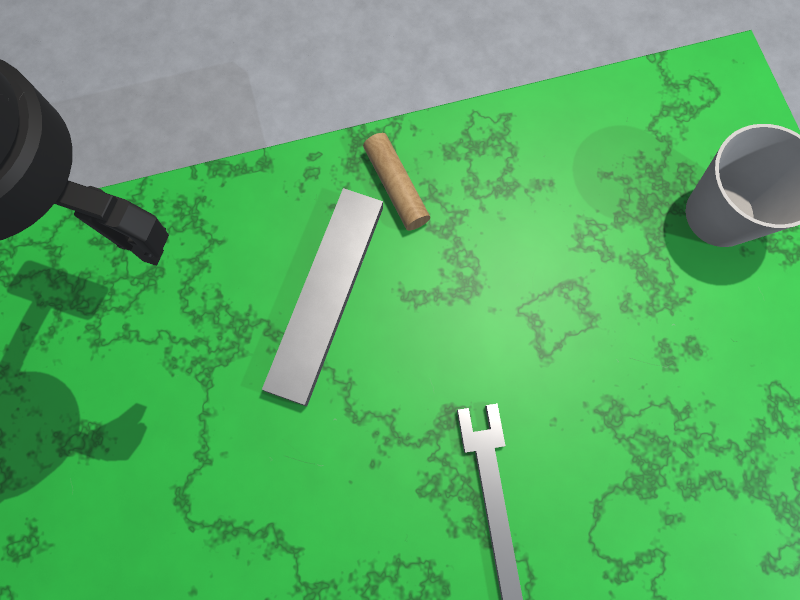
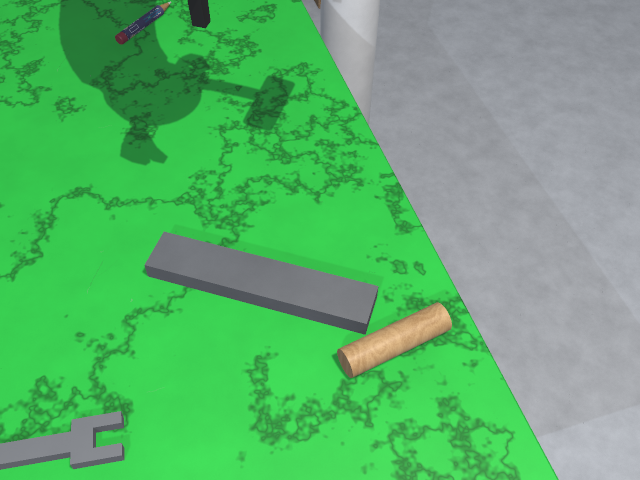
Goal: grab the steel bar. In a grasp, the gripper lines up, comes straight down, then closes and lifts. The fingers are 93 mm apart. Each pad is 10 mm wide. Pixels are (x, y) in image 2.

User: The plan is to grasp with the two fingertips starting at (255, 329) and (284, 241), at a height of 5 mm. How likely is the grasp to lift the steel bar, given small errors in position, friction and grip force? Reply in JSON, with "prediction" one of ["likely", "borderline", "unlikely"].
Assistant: {"prediction": "likely"}
